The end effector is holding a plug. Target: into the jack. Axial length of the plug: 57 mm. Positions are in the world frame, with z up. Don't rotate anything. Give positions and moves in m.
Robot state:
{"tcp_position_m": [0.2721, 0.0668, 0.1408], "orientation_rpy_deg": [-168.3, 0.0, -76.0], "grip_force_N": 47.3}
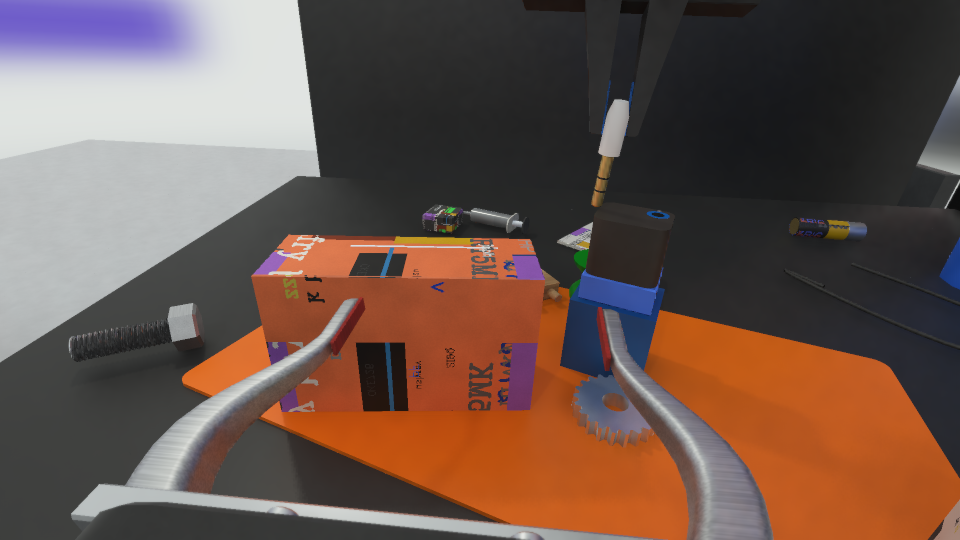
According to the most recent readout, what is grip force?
47.3 N
